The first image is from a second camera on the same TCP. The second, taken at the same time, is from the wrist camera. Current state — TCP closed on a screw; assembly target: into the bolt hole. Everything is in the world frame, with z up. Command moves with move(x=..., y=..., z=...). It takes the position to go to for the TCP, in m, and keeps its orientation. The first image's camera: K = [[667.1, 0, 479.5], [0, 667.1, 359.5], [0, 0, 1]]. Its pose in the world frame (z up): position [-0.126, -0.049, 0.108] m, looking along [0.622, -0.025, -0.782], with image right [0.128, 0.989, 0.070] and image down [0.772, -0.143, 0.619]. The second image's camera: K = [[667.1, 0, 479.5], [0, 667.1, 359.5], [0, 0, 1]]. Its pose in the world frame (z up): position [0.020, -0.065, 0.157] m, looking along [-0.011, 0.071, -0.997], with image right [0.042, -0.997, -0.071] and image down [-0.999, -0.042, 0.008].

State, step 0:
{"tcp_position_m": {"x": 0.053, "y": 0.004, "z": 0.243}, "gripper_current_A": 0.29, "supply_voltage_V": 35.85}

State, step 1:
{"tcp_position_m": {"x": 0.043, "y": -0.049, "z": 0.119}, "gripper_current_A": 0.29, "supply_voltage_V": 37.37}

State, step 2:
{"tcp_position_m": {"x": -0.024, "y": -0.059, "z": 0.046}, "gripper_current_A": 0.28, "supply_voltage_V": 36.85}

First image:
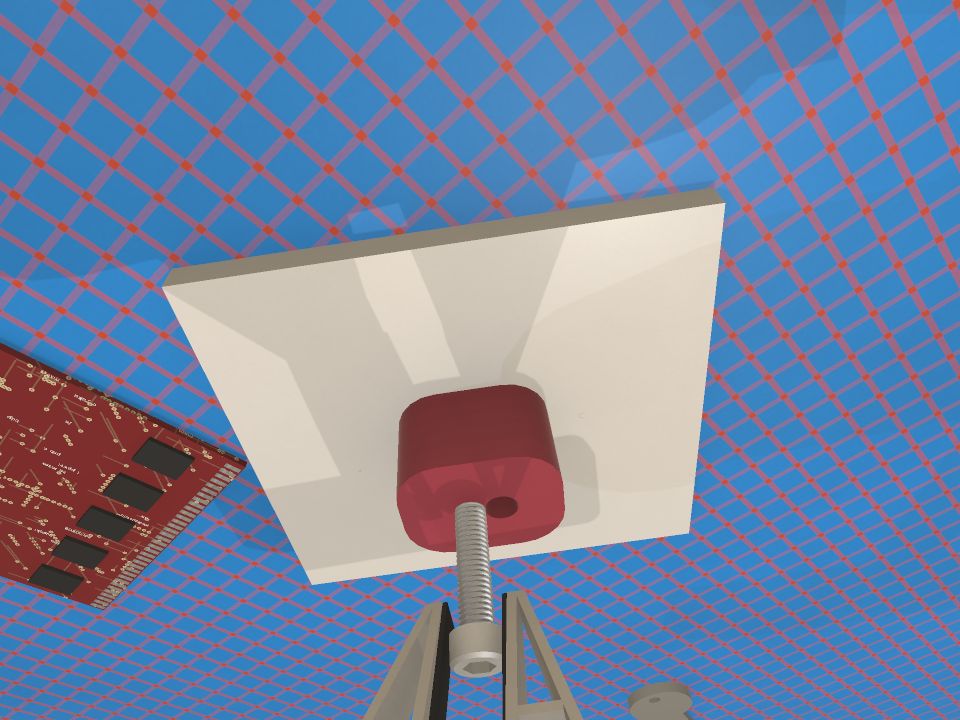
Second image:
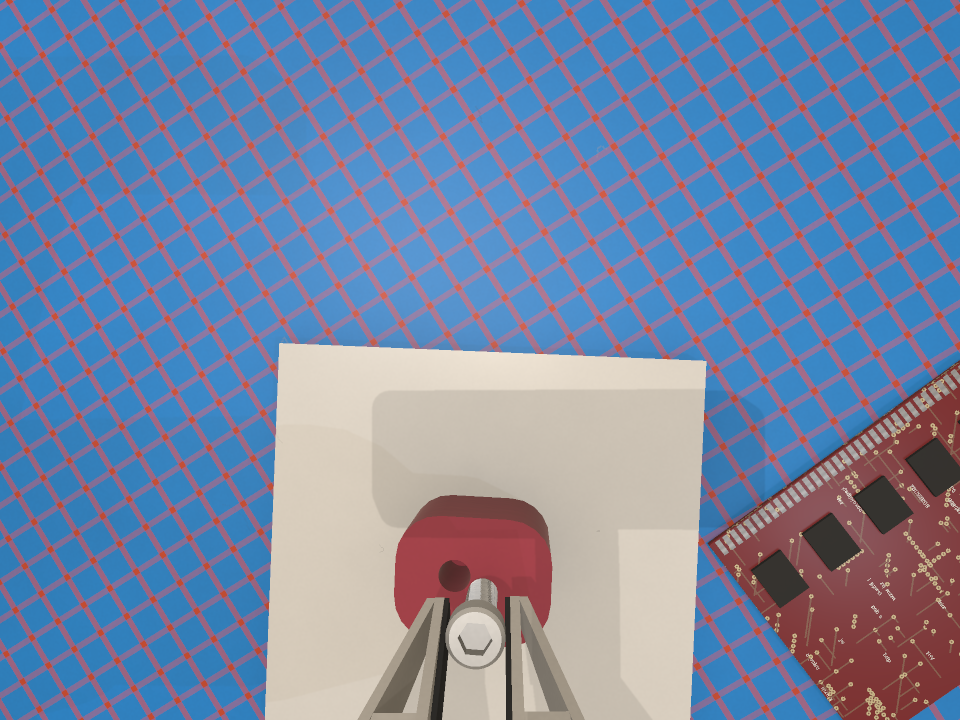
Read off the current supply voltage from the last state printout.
36.85 V
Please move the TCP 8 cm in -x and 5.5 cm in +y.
move(x=-0.104, y=-0.004, z=0.046)
